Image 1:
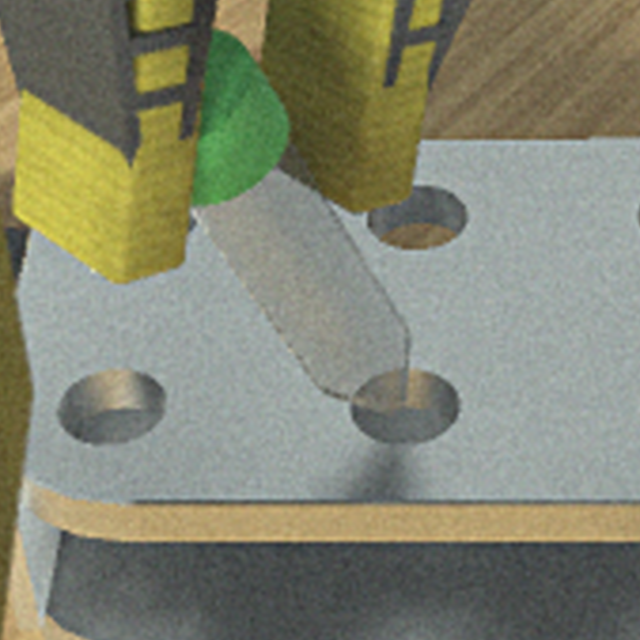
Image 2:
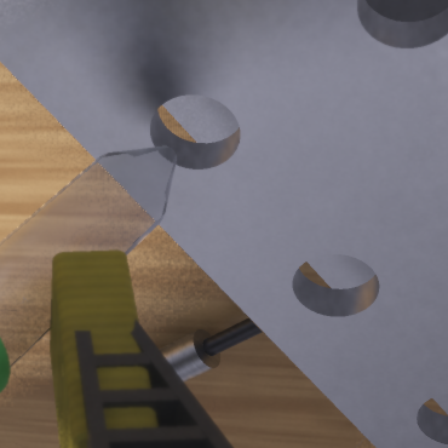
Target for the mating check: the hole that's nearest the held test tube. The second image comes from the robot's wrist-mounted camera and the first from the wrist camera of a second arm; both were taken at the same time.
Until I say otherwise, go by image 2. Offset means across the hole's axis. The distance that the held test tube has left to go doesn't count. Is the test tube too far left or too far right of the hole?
left
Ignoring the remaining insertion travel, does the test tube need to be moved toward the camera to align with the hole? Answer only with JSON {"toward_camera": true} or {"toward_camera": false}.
{"toward_camera": true}
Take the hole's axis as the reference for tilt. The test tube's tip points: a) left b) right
b
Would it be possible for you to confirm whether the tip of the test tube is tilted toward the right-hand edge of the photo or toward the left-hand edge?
It is tilted toward the right-hand edge.
